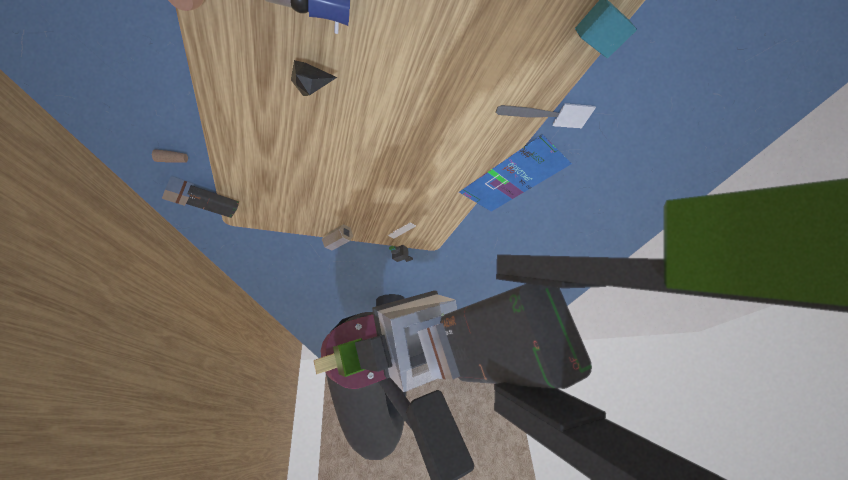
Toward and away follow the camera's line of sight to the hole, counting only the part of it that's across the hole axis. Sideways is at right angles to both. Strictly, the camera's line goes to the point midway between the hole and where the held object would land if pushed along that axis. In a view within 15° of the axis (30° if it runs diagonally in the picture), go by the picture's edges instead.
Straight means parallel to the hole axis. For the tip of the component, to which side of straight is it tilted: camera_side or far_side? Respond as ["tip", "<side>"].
["tip", "far_side"]
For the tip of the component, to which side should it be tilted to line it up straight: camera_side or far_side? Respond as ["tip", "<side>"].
["tip", "camera_side"]
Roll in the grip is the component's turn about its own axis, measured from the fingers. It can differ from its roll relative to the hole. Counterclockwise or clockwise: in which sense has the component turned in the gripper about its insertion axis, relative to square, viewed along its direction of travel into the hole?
Counterclockwise
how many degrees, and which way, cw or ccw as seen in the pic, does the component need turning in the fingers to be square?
14° cw
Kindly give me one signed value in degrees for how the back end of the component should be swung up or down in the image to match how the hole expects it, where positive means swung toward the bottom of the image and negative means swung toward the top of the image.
+14°
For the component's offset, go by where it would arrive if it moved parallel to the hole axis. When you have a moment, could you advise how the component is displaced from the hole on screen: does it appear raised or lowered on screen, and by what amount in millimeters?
Raised, 2.2 mm
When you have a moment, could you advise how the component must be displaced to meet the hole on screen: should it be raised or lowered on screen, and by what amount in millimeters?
Lowered, 2.2 mm
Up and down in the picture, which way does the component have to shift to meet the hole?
Down
